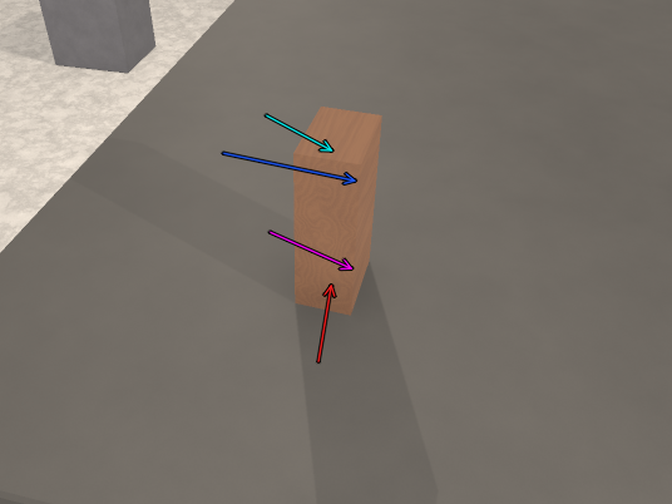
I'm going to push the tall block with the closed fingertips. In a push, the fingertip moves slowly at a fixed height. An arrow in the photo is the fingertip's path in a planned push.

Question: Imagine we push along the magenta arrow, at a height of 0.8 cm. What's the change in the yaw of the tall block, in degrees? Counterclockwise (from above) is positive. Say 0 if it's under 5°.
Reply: -37
